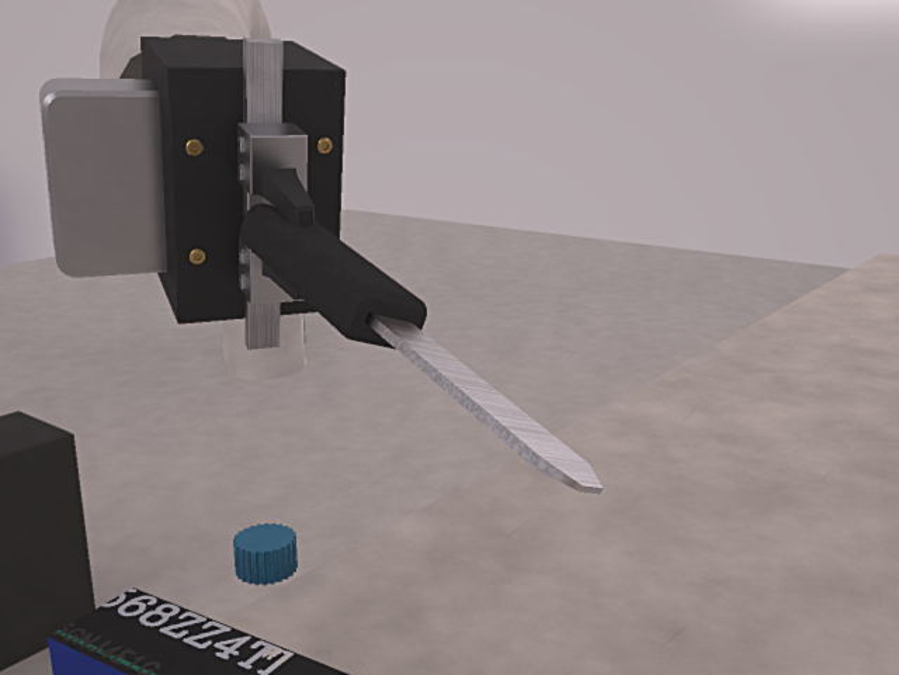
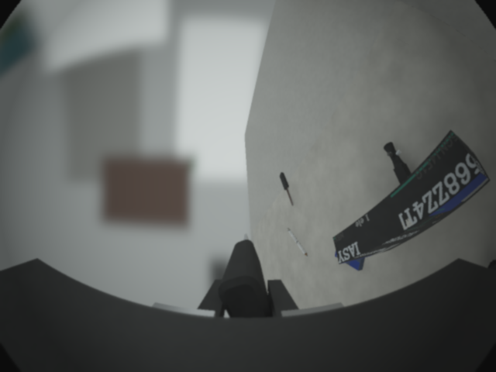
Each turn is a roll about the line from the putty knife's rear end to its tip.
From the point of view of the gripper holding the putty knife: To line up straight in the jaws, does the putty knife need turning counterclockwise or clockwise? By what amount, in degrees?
clockwise, 20.2°
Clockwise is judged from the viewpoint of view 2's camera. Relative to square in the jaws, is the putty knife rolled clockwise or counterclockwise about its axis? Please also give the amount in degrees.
counterclockwise, 20.2°
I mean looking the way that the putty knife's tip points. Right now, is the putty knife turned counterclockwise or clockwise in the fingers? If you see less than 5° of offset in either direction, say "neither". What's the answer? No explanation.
counterclockwise
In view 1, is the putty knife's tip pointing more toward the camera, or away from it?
toward
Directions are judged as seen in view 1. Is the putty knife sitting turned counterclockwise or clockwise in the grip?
clockwise
